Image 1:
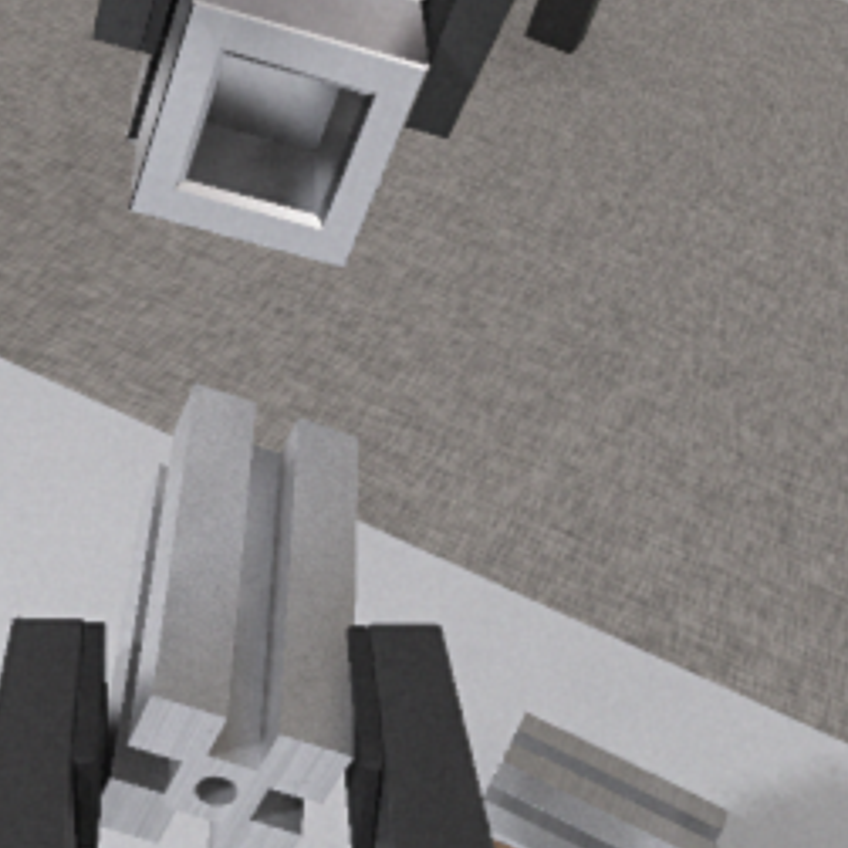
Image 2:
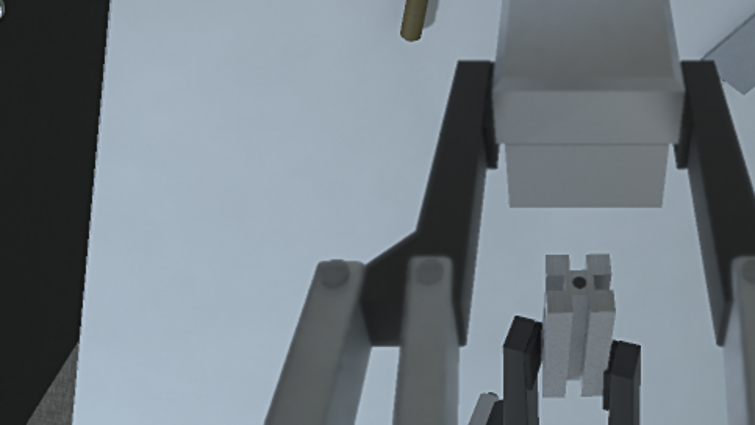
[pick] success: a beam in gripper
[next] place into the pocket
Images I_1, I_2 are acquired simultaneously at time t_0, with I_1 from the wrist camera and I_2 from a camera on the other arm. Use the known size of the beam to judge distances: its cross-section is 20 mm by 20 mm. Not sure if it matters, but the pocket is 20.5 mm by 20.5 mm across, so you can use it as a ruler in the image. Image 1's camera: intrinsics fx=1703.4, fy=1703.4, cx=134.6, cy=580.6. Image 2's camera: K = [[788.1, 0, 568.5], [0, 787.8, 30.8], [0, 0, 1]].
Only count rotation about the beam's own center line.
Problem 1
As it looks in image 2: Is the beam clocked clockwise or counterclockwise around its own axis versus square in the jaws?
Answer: Counterclockwise
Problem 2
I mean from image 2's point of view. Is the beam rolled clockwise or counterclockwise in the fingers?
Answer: Counterclockwise
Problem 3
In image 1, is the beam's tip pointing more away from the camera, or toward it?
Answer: Away
